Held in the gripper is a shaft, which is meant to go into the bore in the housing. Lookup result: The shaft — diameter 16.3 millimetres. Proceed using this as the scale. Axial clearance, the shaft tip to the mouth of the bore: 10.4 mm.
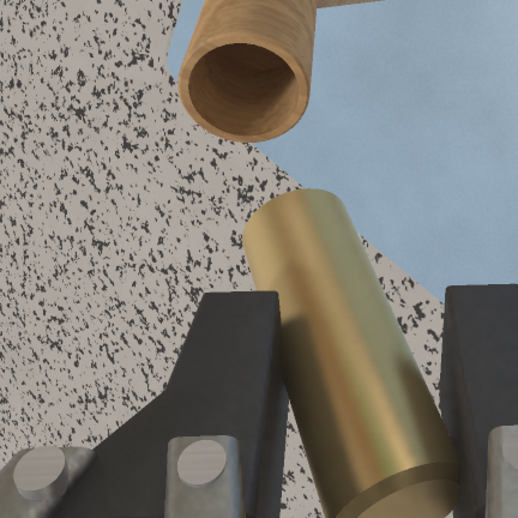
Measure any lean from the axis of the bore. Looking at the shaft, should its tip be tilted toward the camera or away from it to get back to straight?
away
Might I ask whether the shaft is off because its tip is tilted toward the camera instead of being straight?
Yes
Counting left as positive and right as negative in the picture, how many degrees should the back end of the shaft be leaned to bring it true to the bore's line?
20°
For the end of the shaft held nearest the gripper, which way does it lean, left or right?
right
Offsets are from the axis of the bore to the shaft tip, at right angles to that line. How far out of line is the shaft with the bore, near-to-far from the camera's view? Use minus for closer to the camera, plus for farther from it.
+15.5 mm
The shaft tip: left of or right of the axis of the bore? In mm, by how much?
Right, 10.1 mm
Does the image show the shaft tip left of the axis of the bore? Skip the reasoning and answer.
No
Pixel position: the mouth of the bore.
[244, 91]
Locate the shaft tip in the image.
[293, 223]
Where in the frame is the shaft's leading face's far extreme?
[287, 254]
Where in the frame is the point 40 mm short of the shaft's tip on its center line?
[387, 473]
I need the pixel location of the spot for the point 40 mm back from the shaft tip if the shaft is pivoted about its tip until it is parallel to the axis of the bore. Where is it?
[271, 473]
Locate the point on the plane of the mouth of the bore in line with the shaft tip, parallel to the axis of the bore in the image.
[297, 179]
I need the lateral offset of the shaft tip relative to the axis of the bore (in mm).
18.5 mm
